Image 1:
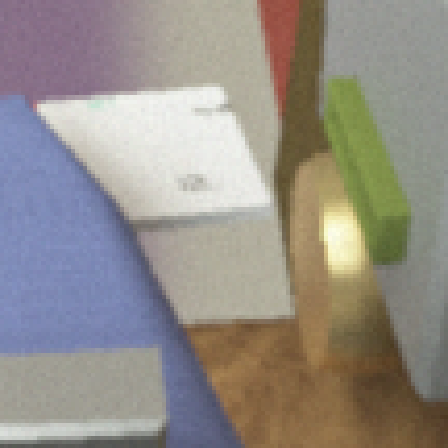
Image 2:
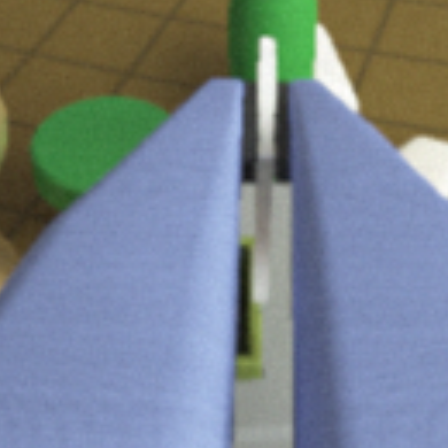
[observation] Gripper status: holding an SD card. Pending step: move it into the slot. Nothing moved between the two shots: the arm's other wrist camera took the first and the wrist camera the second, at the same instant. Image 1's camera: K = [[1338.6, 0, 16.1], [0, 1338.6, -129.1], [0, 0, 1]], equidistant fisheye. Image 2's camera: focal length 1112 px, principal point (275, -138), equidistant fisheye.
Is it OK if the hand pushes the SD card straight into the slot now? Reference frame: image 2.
No. Swing the SD card's tail end 7 deg away from the camera, pivoting on its leading end. Shift the SD card 4 mm left. Then push it straight in.
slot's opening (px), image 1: (347, 166)
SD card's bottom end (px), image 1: (245, 148)
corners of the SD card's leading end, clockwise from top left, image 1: (221, 86), (273, 203), (271, 217), (220, 100)
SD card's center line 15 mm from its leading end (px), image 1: (120, 161)
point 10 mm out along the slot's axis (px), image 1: (266, 172)
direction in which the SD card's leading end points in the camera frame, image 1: [0.99, -0.07, 0.10]
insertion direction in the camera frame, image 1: [1.00, -0.05, -0.02]
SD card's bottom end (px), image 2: (260, 241)
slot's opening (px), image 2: (236, 295)
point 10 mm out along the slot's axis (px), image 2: (235, 253)
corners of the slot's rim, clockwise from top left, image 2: (225, 242), (247, 242), (249, 354), (224, 354)
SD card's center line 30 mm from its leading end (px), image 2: (266, 104)
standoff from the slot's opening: 13 mm
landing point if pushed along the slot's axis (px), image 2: (261, 297)
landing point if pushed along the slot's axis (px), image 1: (350, 140)

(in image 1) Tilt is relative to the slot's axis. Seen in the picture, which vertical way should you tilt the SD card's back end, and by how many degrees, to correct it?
Up, 2°

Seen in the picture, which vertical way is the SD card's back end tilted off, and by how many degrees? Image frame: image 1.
Down, 2°

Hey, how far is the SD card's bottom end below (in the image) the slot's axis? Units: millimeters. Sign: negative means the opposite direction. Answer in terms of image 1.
-3

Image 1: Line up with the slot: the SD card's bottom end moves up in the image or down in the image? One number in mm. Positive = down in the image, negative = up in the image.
3
